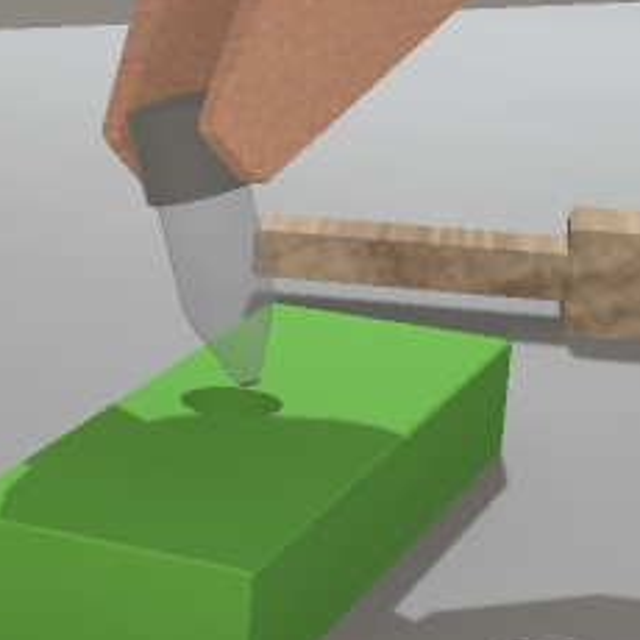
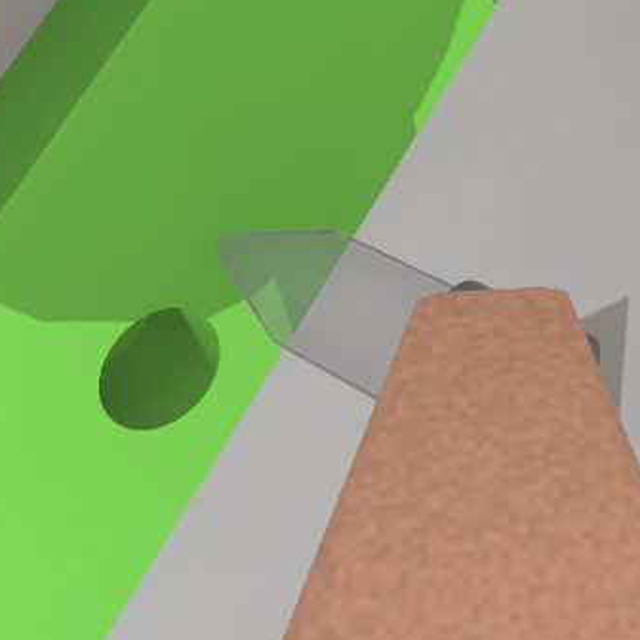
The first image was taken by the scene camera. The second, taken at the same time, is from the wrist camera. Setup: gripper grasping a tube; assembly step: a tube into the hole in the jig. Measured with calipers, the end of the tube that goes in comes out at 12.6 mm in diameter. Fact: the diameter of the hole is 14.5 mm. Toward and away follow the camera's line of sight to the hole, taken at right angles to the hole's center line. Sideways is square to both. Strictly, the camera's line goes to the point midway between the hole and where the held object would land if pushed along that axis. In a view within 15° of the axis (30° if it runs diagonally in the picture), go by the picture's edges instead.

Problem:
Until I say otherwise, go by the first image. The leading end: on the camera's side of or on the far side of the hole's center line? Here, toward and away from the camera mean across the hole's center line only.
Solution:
Camera's side

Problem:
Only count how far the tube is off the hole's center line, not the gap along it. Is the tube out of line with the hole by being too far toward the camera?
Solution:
Yes

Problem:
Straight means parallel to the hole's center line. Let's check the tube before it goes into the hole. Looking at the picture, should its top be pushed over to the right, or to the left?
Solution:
Right

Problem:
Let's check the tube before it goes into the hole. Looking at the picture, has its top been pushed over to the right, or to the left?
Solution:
Left

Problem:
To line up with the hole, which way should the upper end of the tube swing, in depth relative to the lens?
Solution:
Toward the lens

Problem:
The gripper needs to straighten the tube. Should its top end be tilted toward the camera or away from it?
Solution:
toward
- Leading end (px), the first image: (248, 383)
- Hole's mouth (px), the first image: (231, 401)
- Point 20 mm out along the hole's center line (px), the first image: (240, 266)
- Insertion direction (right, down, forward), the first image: [-0.03, 0.96, 0.28]
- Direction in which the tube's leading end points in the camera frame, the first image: [0.25, 0.95, 0.19]
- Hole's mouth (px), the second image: (162, 369)
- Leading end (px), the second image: (227, 245)
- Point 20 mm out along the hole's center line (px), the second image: (259, 451)
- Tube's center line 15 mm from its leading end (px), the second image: (339, 303)
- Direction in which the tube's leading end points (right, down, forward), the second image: [-0.83, -0.33, 0.45]
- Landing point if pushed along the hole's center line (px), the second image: (188, 221)
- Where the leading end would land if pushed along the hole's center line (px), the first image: (245, 440)
